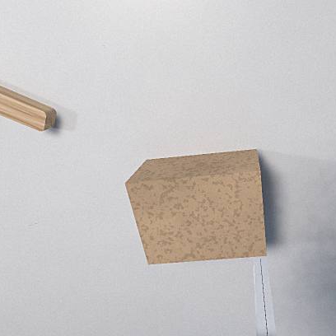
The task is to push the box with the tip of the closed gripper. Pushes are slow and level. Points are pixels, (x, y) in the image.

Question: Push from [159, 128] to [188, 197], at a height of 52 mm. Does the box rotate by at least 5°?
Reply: No
